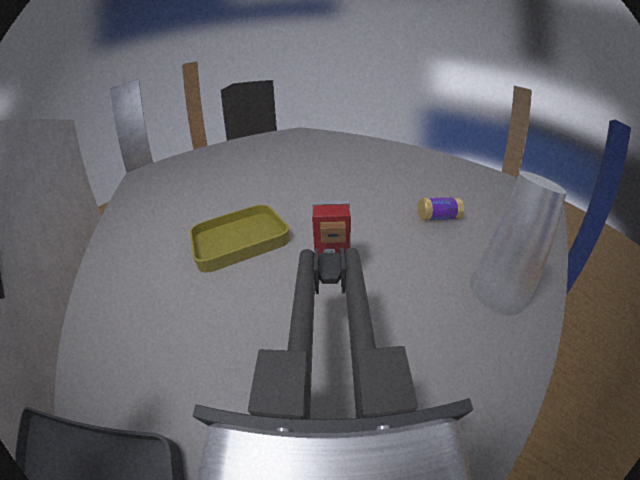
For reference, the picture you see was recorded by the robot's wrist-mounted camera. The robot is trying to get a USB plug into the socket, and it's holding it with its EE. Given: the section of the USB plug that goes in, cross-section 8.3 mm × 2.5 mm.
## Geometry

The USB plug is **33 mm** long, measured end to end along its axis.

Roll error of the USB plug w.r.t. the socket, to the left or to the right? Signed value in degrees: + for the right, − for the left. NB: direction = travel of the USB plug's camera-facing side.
0

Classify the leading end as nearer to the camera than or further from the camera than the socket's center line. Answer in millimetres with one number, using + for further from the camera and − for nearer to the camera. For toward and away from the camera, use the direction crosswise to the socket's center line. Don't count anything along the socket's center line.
-1

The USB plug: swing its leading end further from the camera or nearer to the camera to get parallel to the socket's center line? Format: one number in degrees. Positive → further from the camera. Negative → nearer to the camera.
0
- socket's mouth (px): [333, 235]
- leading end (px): [329, 250]
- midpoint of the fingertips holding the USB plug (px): [329, 260]
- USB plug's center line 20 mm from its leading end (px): [329, 268]
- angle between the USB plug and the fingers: 0°
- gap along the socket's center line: 21 mm
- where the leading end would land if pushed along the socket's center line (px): [328, 234]
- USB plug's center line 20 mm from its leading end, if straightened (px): [329, 268]
